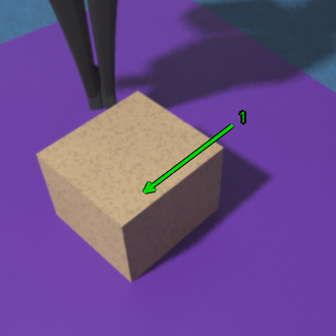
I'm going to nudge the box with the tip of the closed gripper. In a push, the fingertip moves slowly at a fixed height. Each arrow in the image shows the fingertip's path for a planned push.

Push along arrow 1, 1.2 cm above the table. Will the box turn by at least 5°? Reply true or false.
false

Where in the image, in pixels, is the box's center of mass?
[134, 183]

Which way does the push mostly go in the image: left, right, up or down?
left

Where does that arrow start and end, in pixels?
From [231, 126] to [145, 191]
